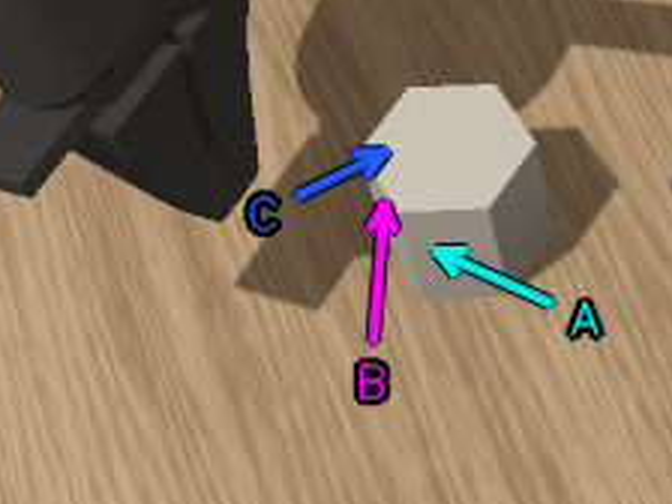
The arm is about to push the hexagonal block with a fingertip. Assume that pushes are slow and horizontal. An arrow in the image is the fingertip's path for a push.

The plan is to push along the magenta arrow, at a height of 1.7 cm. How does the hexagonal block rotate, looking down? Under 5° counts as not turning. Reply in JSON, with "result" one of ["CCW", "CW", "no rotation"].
{"result": "CW"}
